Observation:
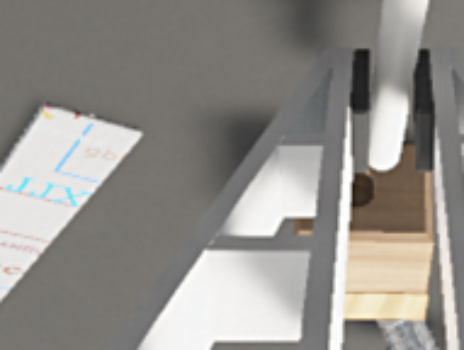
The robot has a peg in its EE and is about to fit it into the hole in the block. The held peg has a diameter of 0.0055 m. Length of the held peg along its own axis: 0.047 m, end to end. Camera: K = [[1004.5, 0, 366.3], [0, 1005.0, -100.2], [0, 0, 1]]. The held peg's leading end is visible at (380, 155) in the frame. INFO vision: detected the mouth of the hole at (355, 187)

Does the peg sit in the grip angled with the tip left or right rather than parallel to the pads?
Left

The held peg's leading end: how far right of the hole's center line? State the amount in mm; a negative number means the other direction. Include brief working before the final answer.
Tip at (380, 155), hole at (355, 187)
Gap along the axis ≈ 20.6 mm
Pushed straight in, it lands at (377, 213)
Its miss has a component of 22.6 px right
Scale that way ≈ 5.78 px/mm
Offset = 22.6 / 5.78 = 3.9 mm
Answer: 3.9

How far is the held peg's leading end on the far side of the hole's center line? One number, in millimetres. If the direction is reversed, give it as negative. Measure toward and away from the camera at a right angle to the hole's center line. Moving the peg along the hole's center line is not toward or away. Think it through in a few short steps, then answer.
Tip at (380, 155), hole at (355, 187)
Gap along the axis ≈ 20.6 mm
Pushed straight in, it lands at (377, 213)
Its miss has a component of 25.1 px towards the camera
Scale that way ≈ 5.43 px/mm
Offset = 25.1 / 5.43 = 4.6 mm
Answer: -4.6

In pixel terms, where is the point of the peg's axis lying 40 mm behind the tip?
(404, 6)

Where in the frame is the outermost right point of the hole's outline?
(375, 188)

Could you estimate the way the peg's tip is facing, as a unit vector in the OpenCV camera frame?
[-0.06, 0.66, 0.75]

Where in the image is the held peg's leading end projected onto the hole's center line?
(357, 127)
